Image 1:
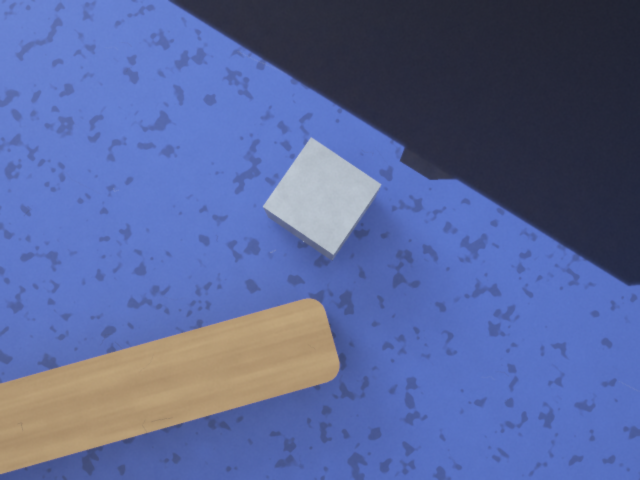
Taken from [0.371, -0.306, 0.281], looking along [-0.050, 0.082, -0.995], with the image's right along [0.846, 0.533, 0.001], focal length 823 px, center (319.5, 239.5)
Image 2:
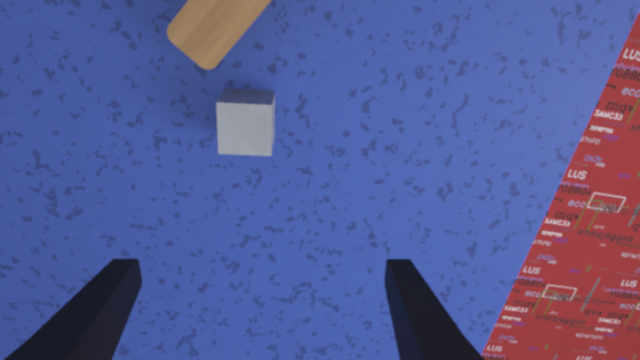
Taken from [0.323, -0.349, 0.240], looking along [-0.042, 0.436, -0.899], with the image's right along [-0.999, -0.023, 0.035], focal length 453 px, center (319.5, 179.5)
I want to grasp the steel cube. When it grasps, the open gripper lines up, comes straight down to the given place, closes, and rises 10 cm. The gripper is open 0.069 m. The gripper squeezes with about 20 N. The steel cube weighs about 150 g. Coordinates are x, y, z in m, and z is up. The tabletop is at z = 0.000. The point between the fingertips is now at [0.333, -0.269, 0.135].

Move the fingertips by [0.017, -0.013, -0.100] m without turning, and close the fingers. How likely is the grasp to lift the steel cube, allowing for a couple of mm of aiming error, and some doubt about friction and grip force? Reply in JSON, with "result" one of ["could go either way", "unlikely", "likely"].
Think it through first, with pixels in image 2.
Open fingertips: [168, 115] and [316, 117]
Their height above the table: 0.035 m
Way in: clear.
Between the pads: nothing. They close 0.008 m short of it.
Answer: {"result": "unlikely"}

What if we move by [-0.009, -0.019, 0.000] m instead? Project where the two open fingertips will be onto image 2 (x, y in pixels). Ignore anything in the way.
[162, 212] and [423, 213]

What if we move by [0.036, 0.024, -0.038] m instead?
[83, 260] and [268, 260]

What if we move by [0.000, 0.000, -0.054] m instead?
[185, 183] and [362, 185]
